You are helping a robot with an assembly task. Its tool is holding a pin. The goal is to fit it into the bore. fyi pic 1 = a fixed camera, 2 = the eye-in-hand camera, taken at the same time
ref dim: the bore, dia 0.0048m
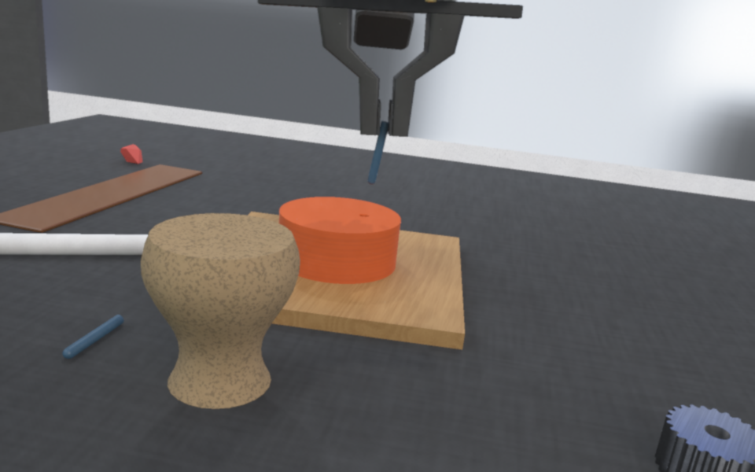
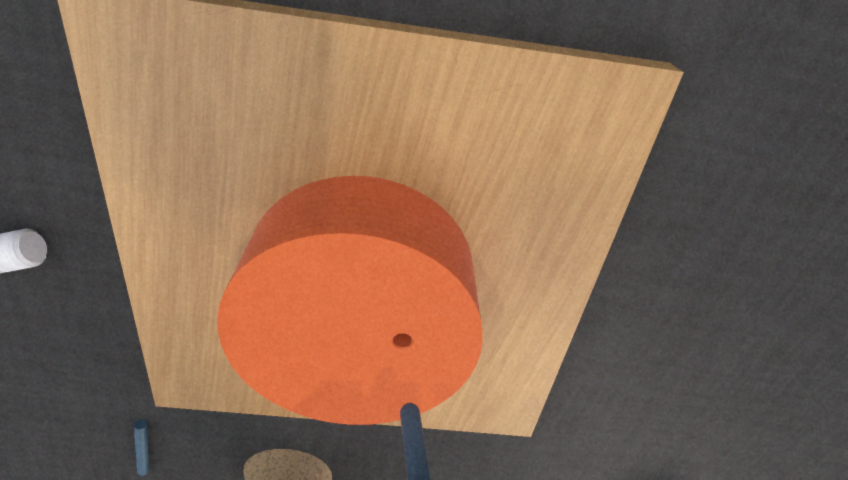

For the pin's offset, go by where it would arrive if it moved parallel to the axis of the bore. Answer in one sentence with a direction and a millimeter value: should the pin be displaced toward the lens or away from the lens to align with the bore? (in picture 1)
It should be displaced 1 mm away from the lens.
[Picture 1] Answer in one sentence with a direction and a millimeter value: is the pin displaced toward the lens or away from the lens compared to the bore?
It is displaced 1 mm toward the lens.
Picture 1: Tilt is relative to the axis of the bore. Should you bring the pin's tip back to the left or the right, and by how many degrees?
The right, 8°
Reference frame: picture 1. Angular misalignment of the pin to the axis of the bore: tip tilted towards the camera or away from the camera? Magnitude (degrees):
Away, 1°
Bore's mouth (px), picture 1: (364, 215)
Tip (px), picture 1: (370, 184)
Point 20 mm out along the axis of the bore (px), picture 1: (367, 178)
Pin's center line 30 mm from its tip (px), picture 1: (384, 127)
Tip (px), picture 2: (408, 404)
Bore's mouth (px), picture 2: (402, 341)
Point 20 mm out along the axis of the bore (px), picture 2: (400, 410)
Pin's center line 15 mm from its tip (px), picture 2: (417, 469)
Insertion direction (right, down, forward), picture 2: [0.00, -0.56, 0.83]
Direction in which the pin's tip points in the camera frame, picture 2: [-0.14, -0.57, 0.81]
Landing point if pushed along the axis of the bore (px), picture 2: (410, 345)
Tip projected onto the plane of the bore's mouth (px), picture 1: (367, 216)
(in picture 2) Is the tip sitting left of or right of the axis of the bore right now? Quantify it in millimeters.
Right, 2 mm
